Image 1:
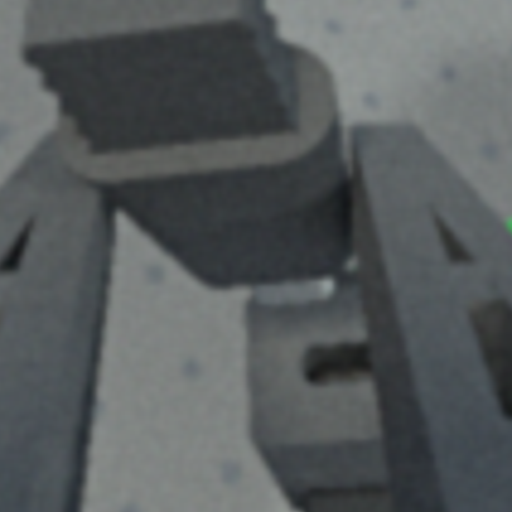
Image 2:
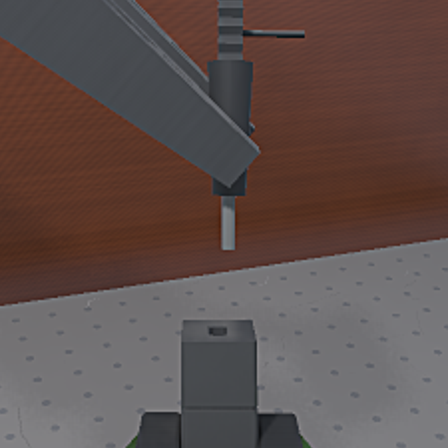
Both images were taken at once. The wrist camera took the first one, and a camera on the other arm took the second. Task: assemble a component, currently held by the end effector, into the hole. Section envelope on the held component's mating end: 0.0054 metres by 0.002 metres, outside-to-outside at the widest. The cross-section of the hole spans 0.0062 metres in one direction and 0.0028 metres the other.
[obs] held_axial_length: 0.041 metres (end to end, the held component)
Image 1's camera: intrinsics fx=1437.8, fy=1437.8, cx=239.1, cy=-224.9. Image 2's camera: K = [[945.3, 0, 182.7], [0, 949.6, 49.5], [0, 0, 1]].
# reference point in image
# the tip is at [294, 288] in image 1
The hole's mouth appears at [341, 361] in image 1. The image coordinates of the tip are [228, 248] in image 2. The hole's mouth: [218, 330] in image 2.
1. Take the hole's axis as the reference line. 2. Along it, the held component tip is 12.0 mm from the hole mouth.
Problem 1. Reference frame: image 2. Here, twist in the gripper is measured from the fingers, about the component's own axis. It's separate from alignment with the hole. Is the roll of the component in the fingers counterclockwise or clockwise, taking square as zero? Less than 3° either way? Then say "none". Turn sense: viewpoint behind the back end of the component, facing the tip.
none

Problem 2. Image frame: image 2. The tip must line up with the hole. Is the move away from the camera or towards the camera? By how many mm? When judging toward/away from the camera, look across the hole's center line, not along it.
towards, 2.0 mm

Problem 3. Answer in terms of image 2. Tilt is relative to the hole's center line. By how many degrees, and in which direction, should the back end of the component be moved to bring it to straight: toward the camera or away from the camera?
4°, toward the camera

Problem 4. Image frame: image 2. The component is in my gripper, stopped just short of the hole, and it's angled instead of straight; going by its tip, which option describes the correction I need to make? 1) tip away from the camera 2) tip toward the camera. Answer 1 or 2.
1

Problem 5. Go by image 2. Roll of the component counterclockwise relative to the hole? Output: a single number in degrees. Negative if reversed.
-1

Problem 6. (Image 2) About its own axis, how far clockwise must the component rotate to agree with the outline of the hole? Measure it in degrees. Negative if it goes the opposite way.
-1
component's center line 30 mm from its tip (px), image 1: [186, 97]
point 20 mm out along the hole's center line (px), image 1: [311, 271]
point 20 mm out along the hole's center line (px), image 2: [216, 197]
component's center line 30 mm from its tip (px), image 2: [230, 55]
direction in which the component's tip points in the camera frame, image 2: [-0.02, 0.99, -0.13]
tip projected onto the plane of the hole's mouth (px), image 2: [229, 327]
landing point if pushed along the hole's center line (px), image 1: [313, 339]

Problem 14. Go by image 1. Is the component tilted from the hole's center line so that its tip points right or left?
right
